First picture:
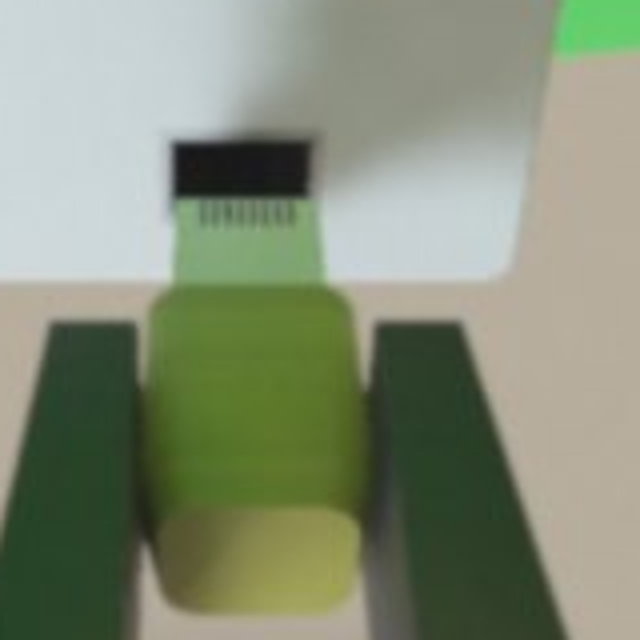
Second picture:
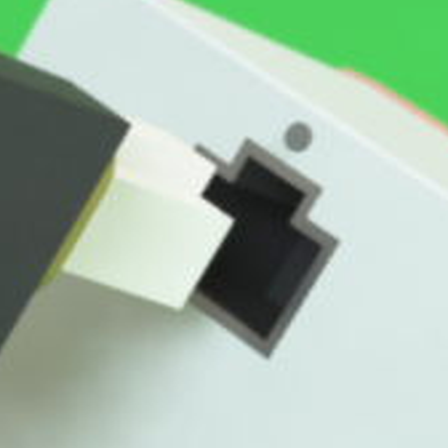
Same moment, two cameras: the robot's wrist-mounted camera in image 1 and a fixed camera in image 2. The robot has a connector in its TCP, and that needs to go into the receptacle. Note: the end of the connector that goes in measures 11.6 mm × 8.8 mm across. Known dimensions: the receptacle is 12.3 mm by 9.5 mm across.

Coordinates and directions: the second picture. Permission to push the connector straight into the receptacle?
Yes. It's lined up and straight, so guide it straight in.
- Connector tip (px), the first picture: (245, 233)
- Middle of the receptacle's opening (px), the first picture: (240, 177)
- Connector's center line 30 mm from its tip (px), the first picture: (254, 482)
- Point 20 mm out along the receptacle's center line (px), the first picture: (245, 314)
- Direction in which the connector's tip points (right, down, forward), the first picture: [0.00, -0.70, 0.71]
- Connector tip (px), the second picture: (149, 223)
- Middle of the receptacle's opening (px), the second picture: (232, 249)
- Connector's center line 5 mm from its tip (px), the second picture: (104, 207)
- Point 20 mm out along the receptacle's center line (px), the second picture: (54, 185)
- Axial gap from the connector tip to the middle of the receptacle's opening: 9.2 mm
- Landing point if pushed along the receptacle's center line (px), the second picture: (228, 251)
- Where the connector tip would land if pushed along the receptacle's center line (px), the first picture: (243, 174)

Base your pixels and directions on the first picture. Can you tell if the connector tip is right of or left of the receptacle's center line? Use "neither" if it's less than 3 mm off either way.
neither
